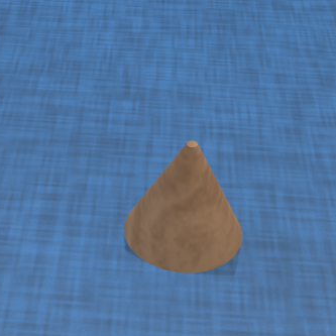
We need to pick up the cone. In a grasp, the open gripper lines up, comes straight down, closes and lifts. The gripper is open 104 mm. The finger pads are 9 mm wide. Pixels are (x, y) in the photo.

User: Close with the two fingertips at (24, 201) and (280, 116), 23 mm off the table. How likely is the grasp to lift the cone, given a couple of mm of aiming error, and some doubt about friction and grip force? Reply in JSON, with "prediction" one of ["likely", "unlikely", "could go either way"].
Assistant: {"prediction": "unlikely"}
